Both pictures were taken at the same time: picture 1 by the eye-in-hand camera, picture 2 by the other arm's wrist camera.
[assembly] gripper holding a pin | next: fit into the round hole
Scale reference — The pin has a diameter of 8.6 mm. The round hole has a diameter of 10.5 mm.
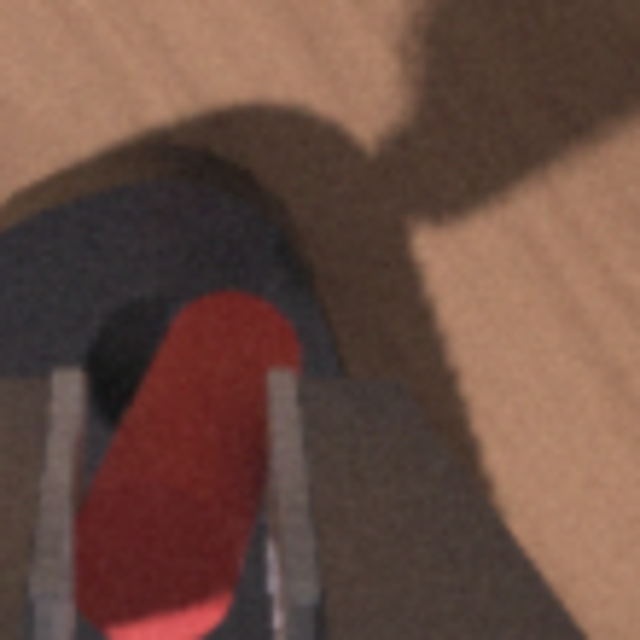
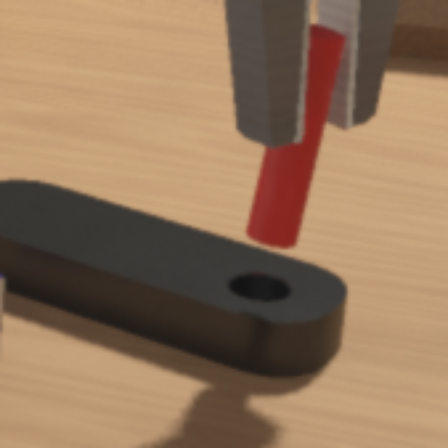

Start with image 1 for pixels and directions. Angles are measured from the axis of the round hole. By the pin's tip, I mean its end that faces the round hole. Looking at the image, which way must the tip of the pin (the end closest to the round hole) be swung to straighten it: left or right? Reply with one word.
left

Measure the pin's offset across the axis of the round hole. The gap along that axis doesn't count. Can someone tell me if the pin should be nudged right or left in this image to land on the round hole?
It should be nudged left.

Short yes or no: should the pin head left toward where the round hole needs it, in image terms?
Yes

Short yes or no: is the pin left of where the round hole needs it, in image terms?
No

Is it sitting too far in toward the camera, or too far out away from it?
Too far in toward the camera

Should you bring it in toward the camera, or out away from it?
Out away from it

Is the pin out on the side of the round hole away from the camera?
No

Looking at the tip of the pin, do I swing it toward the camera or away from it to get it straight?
Toward

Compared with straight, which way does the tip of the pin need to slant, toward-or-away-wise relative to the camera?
Toward the camera
